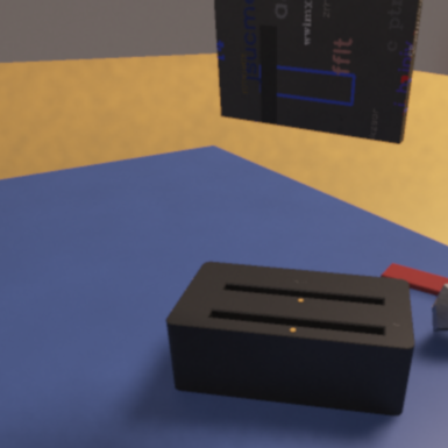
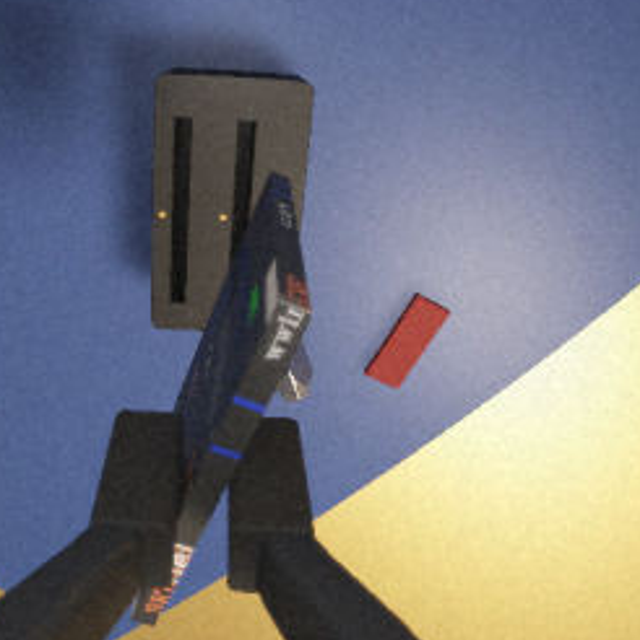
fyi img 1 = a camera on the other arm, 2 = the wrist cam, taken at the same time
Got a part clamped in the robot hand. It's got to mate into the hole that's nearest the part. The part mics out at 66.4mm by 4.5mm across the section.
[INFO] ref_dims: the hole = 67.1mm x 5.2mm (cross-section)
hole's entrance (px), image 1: (302, 293)
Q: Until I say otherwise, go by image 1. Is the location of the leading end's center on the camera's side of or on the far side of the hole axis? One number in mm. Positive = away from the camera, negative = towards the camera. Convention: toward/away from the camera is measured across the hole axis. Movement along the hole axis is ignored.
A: -3
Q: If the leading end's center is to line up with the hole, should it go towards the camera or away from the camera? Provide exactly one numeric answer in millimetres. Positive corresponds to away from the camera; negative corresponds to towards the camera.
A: +3
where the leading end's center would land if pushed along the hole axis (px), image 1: (301, 297)
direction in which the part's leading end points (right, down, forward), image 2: [0.05, -0.53, 0.84]
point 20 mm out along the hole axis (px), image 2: (241, 236)
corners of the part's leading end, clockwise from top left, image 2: (270, 170), (289, 177), (191, 405), (176, 399)
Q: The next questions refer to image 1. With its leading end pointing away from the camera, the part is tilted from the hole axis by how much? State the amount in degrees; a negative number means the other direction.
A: +2
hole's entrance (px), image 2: (240, 218)
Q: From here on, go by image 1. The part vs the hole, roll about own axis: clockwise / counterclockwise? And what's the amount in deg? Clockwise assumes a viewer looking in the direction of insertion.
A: clockwise, 17 degrees
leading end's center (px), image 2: (227, 297)
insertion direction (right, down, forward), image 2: [0.02, -0.54, 0.84]
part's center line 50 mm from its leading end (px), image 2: (213, 413)
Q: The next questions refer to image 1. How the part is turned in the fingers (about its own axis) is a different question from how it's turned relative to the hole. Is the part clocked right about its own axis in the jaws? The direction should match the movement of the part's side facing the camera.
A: no
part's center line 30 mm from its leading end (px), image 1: (310, 29)
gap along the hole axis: 68 mm
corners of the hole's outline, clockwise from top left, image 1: (225, 282), (383, 298), (383, 304), (222, 289)
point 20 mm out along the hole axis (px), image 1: (304, 250)
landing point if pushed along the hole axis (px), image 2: (230, 217)
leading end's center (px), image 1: (307, 128)
